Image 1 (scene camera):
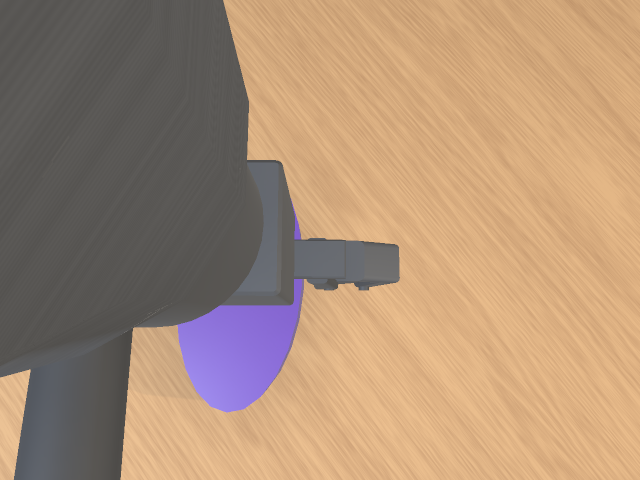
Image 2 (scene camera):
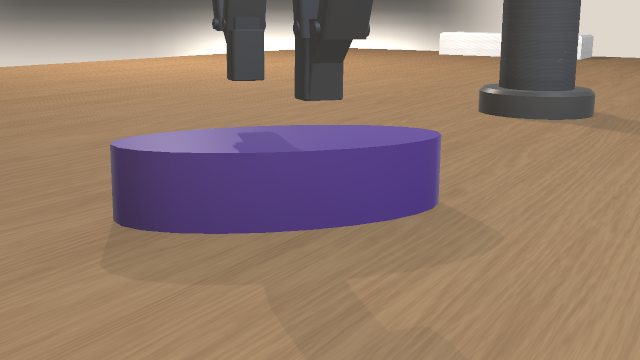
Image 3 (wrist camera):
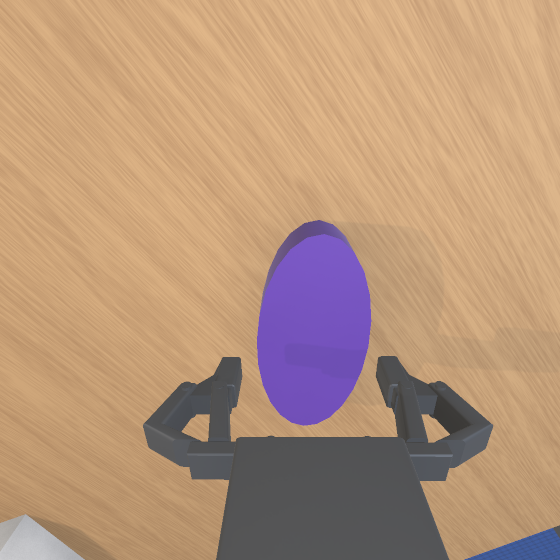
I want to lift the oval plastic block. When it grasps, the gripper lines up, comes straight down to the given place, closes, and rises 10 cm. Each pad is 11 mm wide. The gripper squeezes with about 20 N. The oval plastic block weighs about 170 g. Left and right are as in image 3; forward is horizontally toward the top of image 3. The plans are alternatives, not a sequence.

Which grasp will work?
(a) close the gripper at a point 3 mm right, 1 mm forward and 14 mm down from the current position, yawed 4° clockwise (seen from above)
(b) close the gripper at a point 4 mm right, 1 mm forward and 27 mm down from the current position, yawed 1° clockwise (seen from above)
(b)
